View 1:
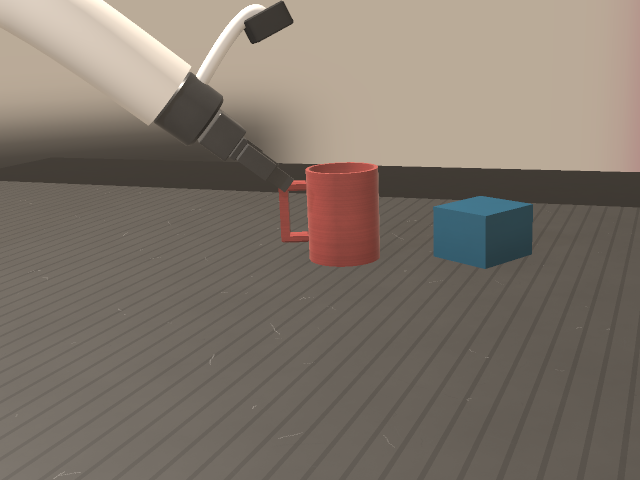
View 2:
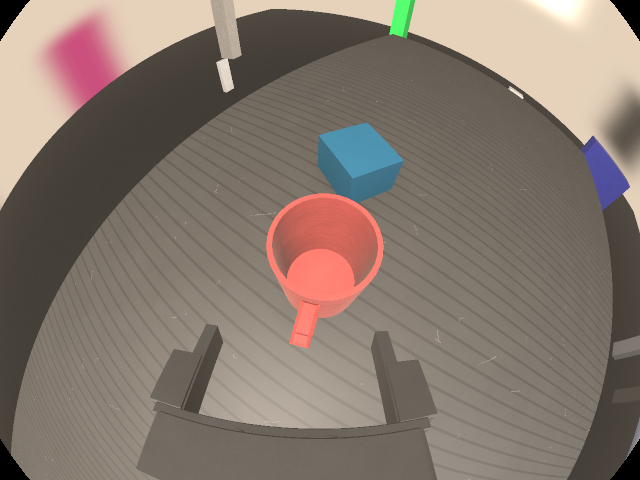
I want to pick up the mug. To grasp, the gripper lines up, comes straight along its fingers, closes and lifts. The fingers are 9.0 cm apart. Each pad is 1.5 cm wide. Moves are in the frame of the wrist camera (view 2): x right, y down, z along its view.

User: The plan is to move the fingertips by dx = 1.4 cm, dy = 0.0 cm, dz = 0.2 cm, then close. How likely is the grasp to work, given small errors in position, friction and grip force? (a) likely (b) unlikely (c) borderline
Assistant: c

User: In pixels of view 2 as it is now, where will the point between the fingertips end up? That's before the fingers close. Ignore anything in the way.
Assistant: (319, 338)
